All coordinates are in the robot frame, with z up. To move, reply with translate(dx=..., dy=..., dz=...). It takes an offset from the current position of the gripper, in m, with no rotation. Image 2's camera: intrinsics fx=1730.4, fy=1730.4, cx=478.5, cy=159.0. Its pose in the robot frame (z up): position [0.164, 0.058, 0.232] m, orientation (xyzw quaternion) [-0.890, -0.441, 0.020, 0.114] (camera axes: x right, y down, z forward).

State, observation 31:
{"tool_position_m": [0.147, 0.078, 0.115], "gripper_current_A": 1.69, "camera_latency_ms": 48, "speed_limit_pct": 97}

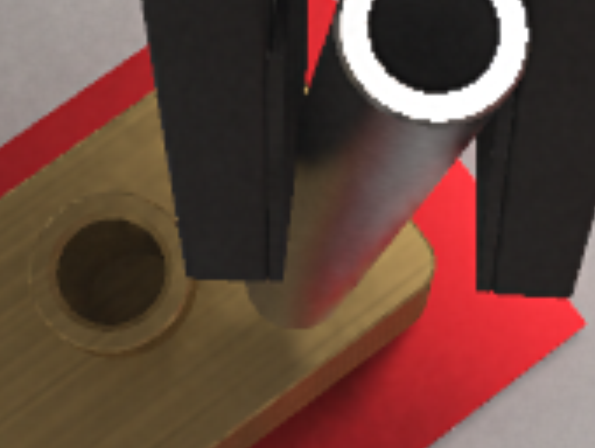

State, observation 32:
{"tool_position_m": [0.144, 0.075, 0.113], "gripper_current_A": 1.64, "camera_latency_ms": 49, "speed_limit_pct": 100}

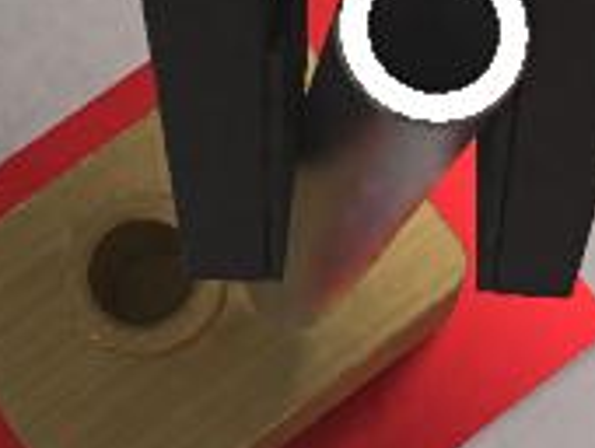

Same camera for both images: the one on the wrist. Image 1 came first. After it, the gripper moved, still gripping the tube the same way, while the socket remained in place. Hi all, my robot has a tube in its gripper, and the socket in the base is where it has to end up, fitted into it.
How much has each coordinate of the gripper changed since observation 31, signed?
[-0.003, -0.003, -0.002]

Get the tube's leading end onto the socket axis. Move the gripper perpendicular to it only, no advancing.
translate(dx=-0.012, dy=-0.013, dz=0.000)
